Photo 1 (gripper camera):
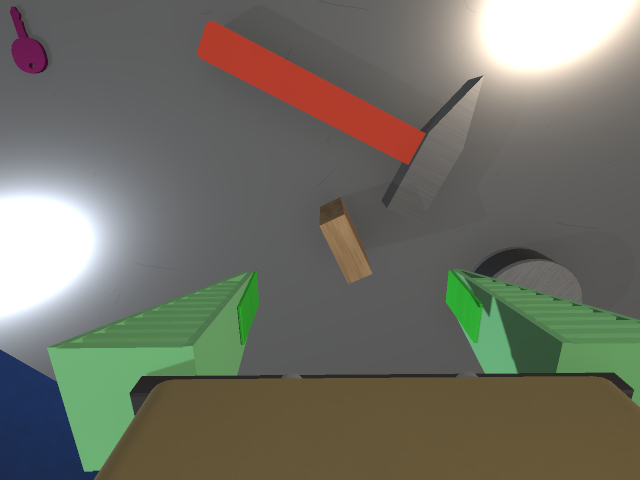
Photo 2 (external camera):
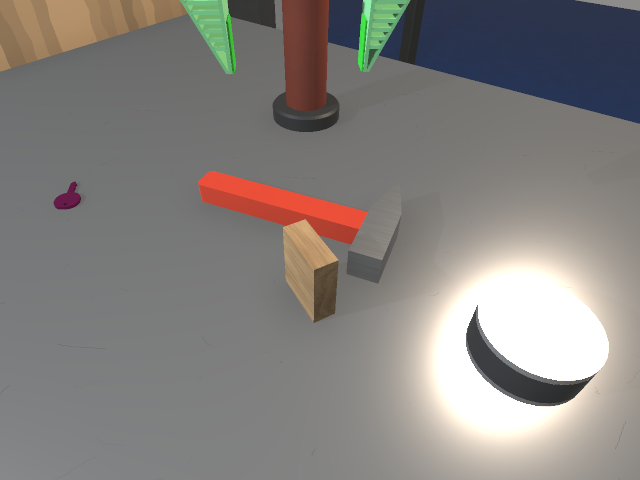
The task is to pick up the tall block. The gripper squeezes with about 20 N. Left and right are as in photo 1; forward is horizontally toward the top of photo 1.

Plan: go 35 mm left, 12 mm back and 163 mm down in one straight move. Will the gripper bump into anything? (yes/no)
yes
